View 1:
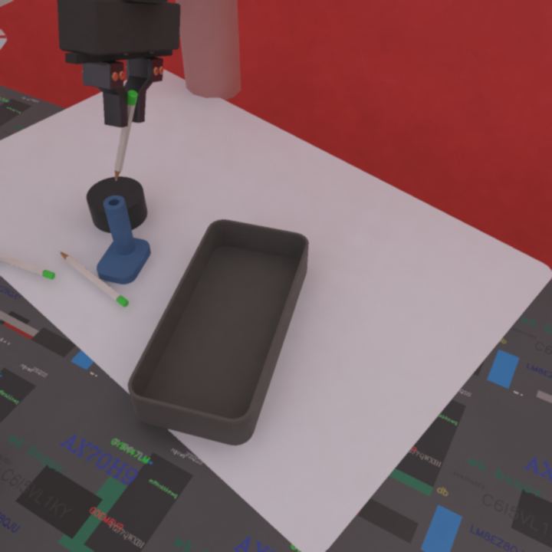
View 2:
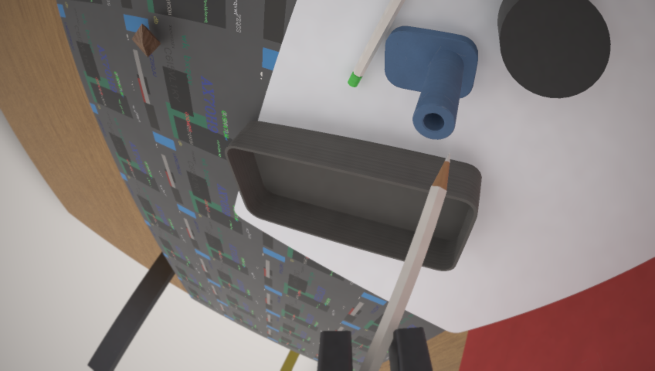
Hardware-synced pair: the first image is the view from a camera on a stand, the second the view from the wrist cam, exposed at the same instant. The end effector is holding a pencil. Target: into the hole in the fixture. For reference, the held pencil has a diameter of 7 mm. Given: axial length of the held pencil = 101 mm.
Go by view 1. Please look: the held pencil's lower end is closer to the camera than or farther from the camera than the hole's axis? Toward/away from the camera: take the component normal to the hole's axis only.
Farther
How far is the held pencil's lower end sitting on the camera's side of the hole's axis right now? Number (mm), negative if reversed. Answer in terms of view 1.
-7.1
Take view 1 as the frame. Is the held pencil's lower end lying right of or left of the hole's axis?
Right
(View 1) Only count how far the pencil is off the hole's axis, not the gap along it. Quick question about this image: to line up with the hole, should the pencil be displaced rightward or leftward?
It should be displaced leftward.
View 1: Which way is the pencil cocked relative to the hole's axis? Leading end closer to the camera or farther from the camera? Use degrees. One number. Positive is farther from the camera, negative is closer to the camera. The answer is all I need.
16
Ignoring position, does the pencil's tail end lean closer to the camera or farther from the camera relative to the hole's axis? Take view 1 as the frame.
Closer
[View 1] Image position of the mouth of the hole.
[114, 201]
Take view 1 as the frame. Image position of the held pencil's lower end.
[115, 180]
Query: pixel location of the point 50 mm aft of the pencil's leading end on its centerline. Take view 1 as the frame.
[123, 140]
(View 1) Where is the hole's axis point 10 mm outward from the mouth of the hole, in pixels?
[111, 192]
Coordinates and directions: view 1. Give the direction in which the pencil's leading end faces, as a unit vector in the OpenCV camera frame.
[-0.33, 0.50, 0.80]
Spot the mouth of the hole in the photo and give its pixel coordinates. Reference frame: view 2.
[433, 122]
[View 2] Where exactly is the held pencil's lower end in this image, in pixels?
[449, 153]
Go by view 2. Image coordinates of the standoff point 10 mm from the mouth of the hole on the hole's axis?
[429, 136]
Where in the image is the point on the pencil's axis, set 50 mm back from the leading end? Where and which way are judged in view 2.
[407, 278]
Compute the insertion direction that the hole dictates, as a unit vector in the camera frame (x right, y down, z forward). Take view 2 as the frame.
[0.39, -0.70, 0.60]
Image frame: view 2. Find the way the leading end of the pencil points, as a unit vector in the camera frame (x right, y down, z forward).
[0.39, -0.88, 0.26]
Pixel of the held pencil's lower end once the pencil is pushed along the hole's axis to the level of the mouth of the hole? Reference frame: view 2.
[454, 128]
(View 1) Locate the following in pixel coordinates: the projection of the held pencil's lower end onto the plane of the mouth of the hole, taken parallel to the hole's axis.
[119, 195]
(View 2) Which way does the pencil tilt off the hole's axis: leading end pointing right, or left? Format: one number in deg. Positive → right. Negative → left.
4
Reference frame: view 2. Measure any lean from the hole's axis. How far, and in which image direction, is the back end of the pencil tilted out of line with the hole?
4° to the left
